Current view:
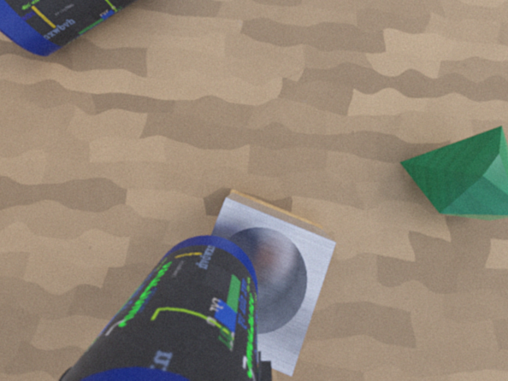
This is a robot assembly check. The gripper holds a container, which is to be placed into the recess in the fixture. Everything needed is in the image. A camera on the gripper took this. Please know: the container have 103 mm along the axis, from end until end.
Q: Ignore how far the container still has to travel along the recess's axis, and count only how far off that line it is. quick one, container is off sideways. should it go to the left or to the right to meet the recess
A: to the right

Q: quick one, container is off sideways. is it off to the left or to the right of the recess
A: to the left

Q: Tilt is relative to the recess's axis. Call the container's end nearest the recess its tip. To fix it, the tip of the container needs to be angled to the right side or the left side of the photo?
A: It needs to be angled to the right side.

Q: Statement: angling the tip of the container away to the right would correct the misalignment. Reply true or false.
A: true

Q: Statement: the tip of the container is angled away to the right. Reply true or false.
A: false

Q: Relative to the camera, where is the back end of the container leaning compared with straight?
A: Away from the camera

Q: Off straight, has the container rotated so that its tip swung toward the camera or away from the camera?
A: Toward the camera

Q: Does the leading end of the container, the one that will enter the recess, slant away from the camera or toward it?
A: toward
